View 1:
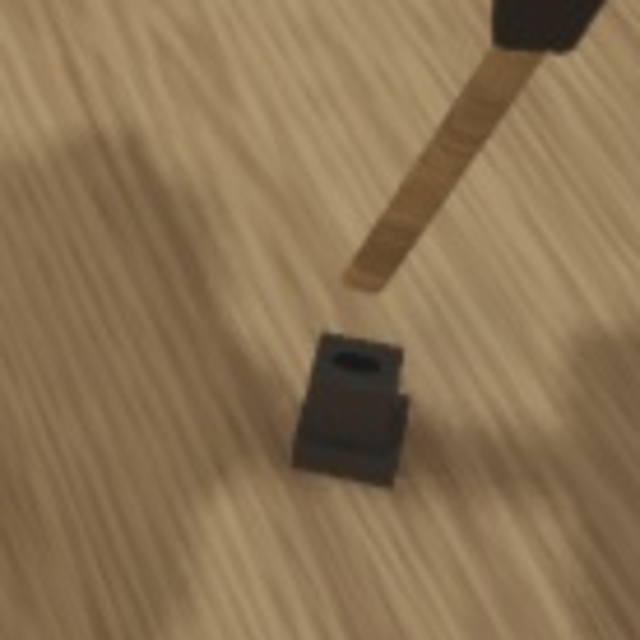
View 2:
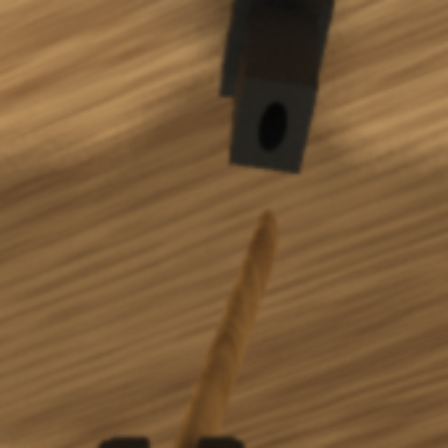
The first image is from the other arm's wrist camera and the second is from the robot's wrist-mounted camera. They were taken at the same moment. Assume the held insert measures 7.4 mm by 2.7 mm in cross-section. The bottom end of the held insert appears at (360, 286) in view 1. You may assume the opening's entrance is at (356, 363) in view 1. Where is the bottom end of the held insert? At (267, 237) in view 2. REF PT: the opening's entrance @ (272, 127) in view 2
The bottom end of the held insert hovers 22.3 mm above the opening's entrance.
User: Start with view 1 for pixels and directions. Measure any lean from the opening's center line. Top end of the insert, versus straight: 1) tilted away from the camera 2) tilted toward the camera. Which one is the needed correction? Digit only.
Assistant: 2
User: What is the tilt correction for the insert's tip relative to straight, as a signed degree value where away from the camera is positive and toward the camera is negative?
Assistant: +6°
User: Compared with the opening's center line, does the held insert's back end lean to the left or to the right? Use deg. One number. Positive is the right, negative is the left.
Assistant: 20
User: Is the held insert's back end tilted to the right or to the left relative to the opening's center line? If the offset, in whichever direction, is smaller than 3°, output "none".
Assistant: right
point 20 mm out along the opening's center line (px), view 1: (361, 296)
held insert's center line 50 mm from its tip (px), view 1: (506, 68)
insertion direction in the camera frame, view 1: [-0.01, 0.57, 0.82]
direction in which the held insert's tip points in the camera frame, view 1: [-0.36, 0.59, 0.72]
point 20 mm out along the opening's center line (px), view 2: (269, 223)
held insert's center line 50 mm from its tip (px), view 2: (200, 428)
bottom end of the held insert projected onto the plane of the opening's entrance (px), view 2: (271, 129)
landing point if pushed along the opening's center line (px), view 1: (354, 362)
